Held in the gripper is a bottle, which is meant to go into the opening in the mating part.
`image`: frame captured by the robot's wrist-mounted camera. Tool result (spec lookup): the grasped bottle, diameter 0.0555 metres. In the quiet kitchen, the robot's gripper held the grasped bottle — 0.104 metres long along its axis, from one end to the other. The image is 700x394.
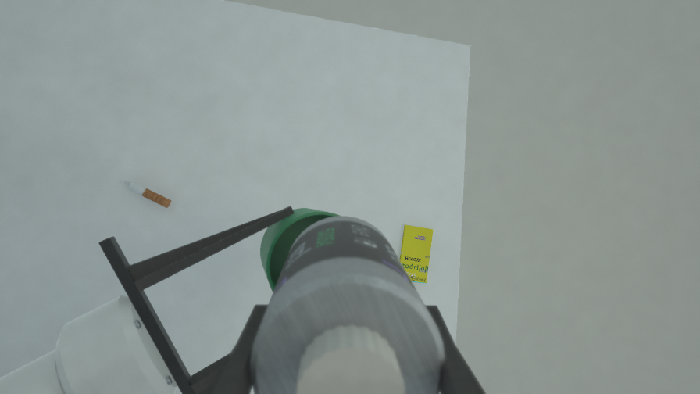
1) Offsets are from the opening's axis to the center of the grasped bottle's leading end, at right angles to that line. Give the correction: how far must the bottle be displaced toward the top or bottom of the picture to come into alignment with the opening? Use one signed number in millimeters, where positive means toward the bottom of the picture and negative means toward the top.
+2.3 mm
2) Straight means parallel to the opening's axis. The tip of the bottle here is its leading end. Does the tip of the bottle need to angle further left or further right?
Further left
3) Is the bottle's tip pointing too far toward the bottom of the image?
No
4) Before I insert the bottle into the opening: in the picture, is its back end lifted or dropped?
Dropped
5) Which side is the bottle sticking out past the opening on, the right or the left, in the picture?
right
